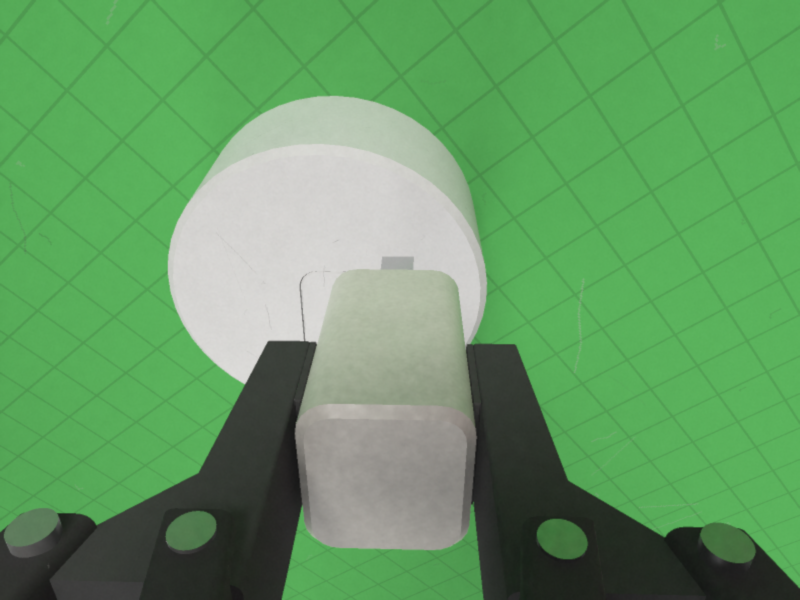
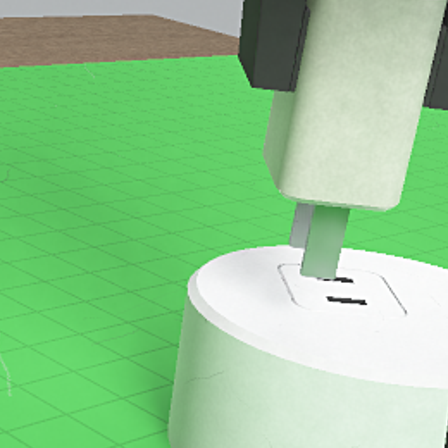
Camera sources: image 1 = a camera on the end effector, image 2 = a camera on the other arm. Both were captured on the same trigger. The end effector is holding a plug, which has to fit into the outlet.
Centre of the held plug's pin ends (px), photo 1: (398, 287)
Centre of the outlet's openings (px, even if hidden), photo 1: (350, 322)
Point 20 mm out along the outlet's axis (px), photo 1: (343, 380)
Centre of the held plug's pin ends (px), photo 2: (310, 262)
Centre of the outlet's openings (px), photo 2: (340, 289)
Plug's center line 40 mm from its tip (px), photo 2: (354, 55)
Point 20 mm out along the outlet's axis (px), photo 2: (357, 194)
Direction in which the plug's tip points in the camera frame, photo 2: [-0.14, 0.90, 0.41]
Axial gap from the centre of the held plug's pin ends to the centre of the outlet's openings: 10.8 mm
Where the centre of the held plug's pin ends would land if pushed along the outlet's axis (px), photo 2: (301, 316)
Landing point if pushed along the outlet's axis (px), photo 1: (398, 259)
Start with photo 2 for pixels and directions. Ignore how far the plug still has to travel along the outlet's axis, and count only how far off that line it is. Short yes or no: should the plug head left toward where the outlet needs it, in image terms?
No
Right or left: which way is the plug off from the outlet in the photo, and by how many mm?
Left, 6.5 mm
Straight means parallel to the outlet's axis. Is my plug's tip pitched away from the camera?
Yes.
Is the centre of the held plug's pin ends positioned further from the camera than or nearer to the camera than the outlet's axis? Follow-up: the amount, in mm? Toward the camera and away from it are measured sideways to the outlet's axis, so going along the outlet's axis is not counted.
Nearer, 19.6 mm
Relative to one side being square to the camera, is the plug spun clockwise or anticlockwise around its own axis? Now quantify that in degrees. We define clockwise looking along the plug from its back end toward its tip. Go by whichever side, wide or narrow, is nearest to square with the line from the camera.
Anticlockwise, 15°
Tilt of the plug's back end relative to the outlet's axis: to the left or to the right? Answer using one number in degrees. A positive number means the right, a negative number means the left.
2
